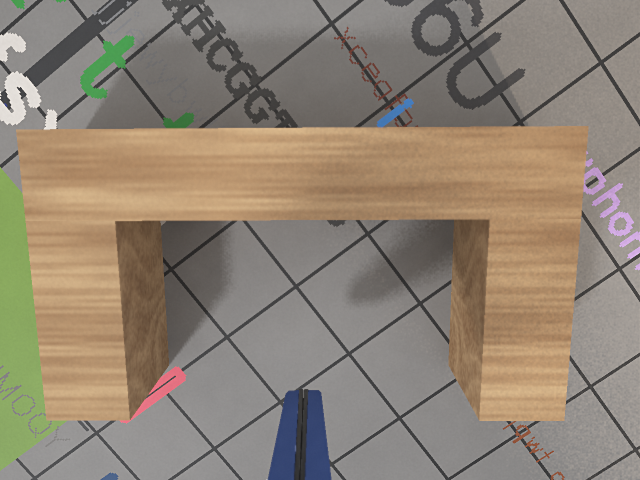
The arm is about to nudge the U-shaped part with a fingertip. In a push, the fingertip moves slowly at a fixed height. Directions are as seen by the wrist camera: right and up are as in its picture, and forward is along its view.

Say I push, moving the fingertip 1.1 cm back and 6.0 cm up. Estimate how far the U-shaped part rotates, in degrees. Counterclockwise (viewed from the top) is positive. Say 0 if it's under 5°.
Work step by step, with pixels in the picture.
The push goes from (304, 396) to (303, 128).
In the picture, it goes mostly up.
The center of mass is at (304, 230). Projected to the push's height, it's at (303, 236).
The push's line passes through the center of mass.
Pushing up, through the center of mass, slides it with almost no turn.
Answer: 0
